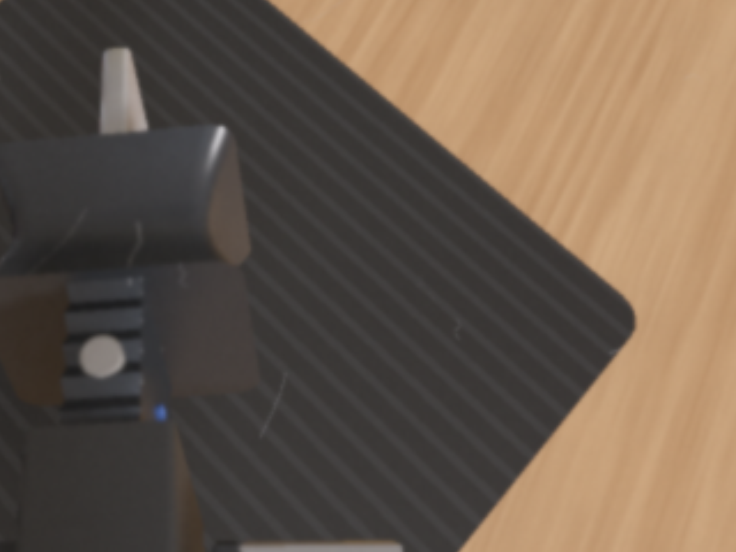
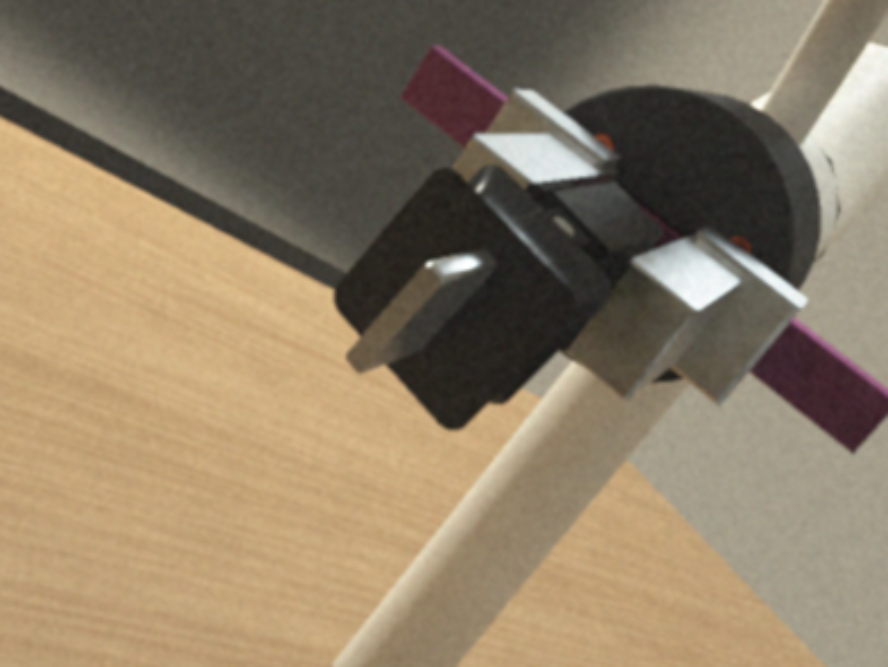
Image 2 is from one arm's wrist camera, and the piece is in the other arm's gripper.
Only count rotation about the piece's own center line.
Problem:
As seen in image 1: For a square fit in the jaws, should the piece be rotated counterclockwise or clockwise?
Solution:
clockwise
